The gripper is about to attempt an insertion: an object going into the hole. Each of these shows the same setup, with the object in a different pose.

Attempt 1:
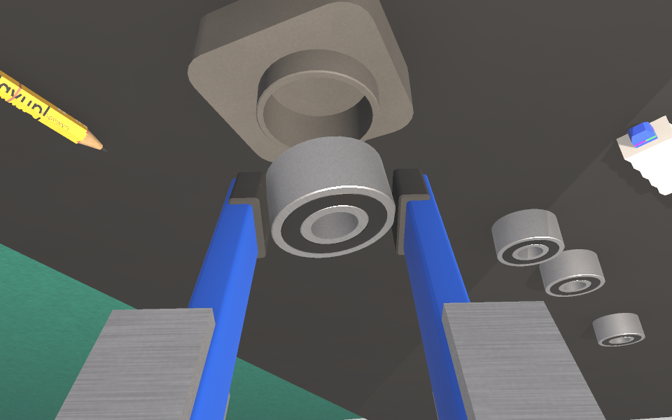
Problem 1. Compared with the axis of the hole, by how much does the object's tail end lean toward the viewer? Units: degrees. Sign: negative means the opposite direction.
3
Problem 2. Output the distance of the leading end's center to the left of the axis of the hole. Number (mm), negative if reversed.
-2
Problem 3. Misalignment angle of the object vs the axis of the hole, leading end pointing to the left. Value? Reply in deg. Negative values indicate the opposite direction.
9
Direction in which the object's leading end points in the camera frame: [-0.18, -0.81, 0.56]

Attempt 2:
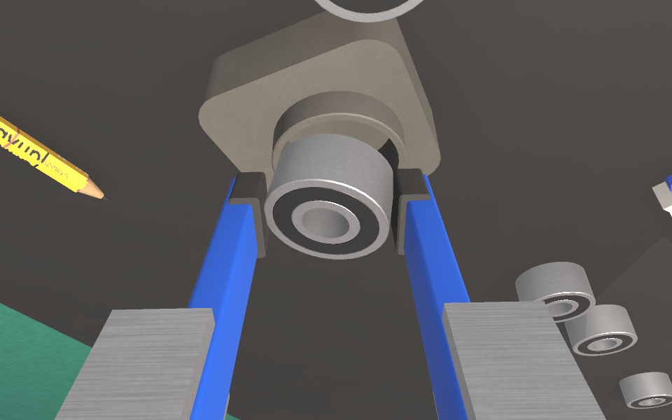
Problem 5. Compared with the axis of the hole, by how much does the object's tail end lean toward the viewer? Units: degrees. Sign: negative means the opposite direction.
2
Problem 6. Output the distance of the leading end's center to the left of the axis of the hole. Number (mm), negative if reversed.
1
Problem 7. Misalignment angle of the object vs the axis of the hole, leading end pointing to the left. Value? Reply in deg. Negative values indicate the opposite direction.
-10
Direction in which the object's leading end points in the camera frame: [0.16, -0.76, 0.62]

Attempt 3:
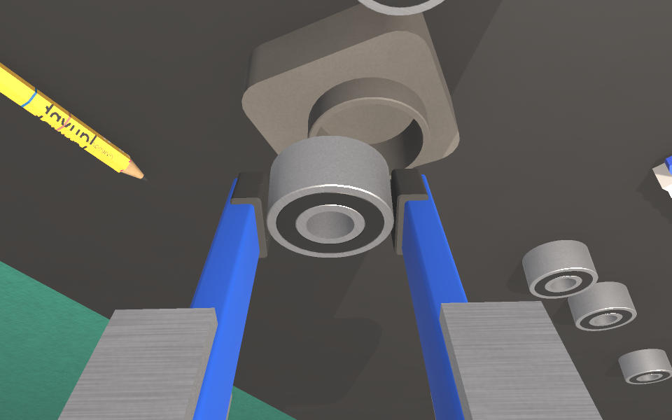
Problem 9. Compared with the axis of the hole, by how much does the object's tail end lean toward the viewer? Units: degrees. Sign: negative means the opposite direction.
0
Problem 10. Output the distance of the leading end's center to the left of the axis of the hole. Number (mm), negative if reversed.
12
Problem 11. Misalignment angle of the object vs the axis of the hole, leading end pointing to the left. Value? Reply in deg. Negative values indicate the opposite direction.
0
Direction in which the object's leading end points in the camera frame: [-0.01, -0.81, 0.59]

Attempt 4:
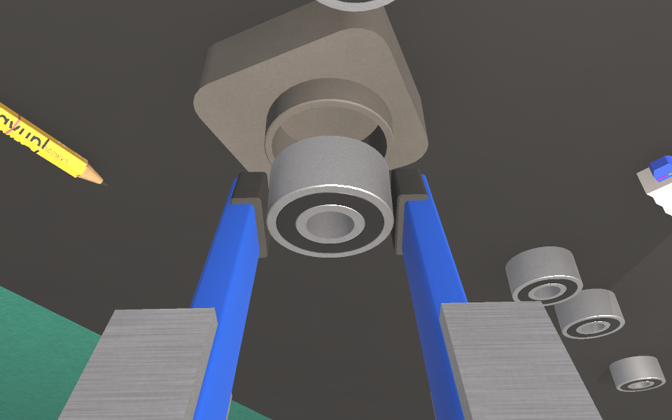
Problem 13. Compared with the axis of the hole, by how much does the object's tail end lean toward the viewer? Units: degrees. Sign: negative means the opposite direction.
0
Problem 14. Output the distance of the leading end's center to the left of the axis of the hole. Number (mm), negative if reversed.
0
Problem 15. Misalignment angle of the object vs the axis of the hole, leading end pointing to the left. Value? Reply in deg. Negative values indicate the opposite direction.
0
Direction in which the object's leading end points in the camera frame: [-0.01, -0.81, 0.59]

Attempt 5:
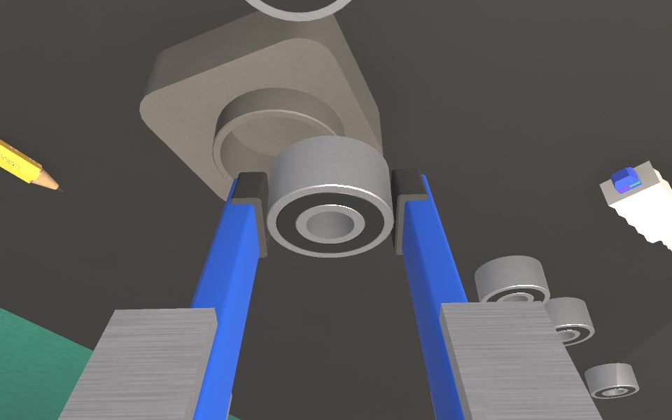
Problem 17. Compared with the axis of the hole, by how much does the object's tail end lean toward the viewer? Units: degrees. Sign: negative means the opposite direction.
0
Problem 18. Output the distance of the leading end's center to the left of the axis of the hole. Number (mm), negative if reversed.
-15
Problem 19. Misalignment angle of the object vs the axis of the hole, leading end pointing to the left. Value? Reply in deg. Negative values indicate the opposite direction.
0
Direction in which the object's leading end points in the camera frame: [-0.01, -0.81, 0.59]

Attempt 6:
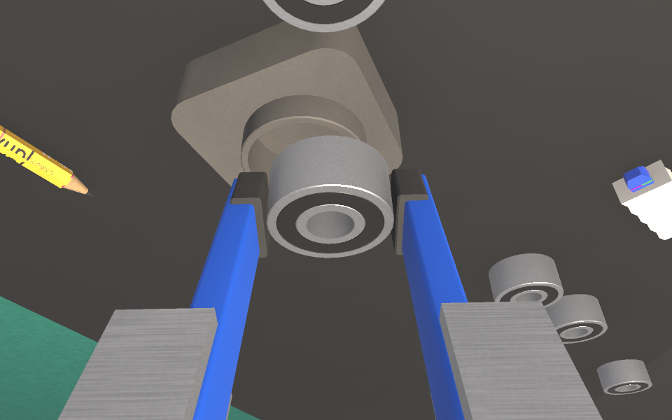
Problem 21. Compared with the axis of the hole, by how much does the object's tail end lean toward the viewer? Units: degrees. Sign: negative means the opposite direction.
0
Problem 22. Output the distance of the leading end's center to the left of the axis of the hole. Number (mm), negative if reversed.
-8
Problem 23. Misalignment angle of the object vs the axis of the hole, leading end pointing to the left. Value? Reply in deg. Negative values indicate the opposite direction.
1
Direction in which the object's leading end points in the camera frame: [-0.03, -0.80, 0.59]

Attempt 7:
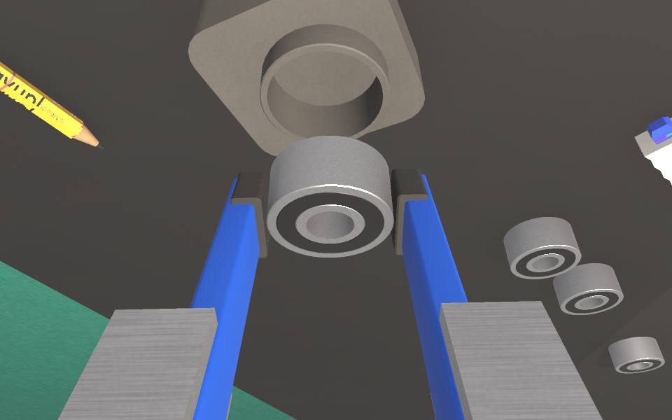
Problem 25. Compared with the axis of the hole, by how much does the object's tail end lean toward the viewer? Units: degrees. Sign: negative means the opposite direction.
0
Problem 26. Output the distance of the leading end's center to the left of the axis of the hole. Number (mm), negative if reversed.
-1
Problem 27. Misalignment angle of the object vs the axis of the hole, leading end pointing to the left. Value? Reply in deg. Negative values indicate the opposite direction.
0
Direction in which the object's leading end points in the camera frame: [-0.01, -0.81, 0.59]

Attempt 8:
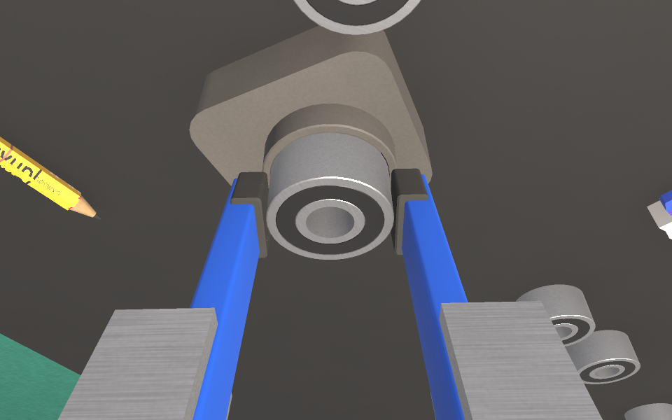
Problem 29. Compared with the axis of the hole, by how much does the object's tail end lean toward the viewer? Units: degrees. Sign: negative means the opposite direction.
0
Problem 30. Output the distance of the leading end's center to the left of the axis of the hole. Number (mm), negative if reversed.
0
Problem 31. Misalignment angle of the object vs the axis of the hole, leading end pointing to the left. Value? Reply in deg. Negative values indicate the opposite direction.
0
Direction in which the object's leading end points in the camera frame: [-0.01, -0.75, 0.66]
